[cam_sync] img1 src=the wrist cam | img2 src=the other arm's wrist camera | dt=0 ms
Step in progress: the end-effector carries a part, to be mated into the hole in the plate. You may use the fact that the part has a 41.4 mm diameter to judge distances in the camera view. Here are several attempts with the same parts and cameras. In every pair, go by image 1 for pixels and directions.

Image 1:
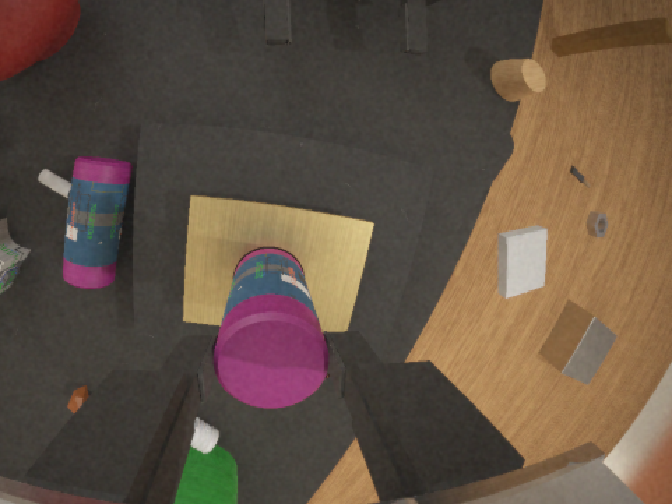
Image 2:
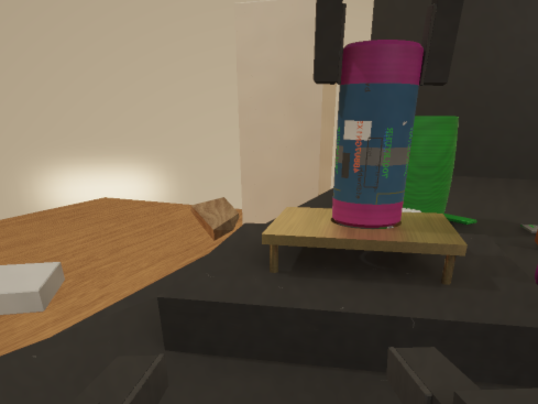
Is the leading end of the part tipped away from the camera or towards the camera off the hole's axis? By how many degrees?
0°
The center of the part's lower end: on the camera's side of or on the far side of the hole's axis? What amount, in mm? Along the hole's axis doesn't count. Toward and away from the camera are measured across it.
0 mm
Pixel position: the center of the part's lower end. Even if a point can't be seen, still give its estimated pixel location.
(268, 281)

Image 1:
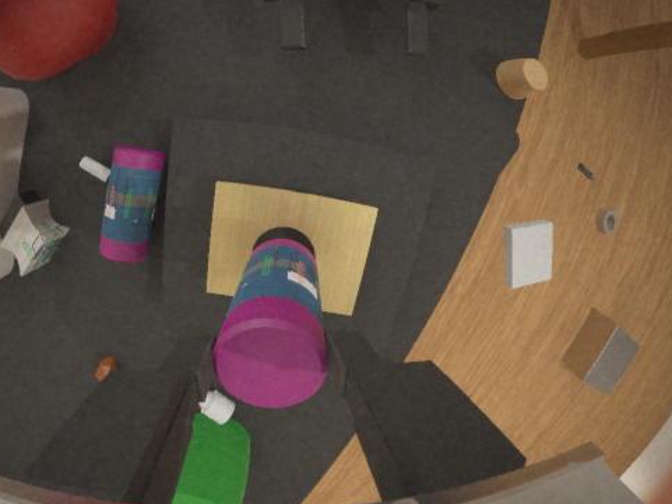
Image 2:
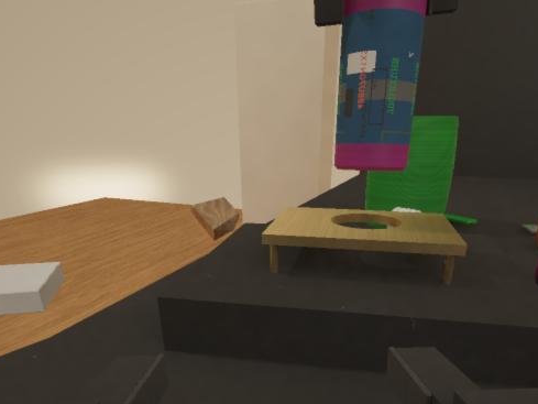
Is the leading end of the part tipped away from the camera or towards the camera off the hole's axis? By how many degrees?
5° towards
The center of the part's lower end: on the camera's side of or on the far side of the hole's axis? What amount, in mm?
0 mm
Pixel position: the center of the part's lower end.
(282, 271)

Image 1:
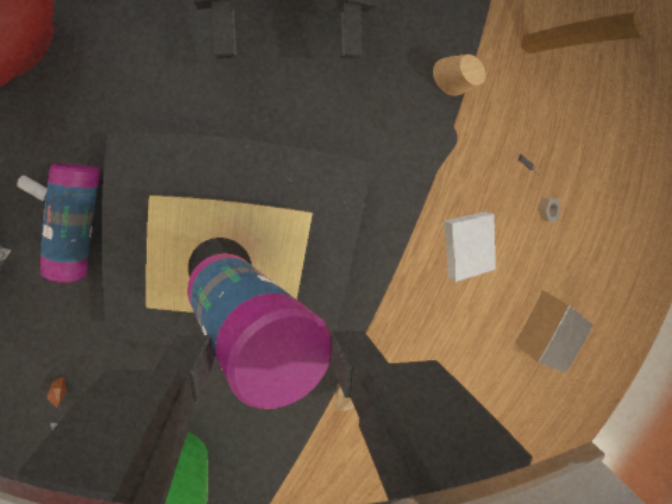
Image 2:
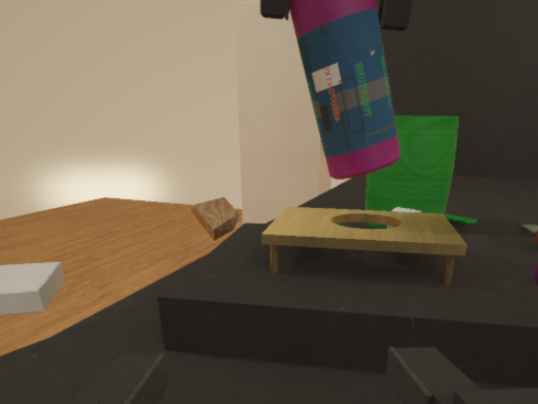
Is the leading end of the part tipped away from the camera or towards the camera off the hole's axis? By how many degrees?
5° away
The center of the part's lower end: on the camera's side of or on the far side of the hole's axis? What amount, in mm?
2 mm to the far side
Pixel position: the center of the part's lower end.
(221, 287)

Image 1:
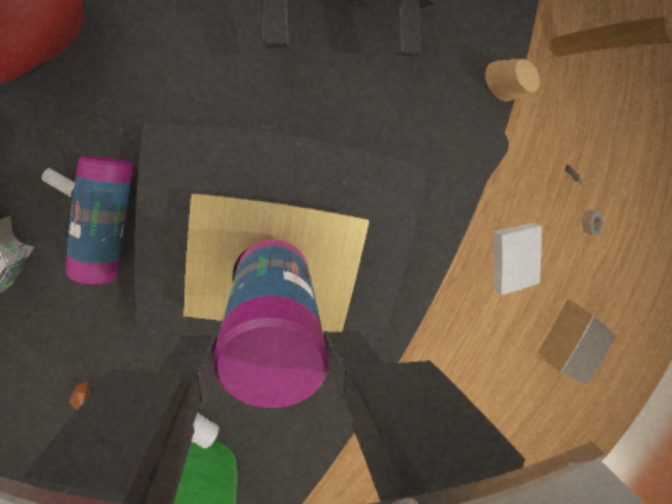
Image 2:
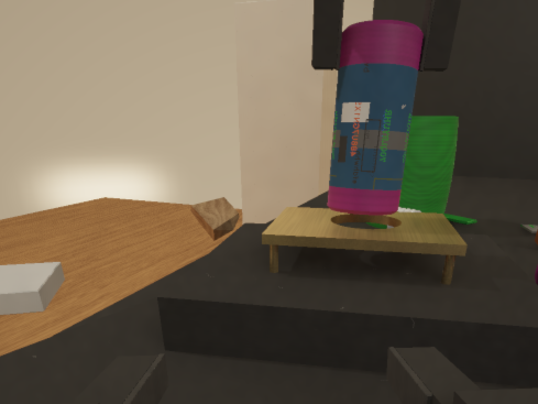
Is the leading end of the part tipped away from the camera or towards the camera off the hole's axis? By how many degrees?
5° towards
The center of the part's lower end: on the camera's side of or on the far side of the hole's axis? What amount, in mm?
5 mm to the camera's side
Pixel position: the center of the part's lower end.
(273, 272)
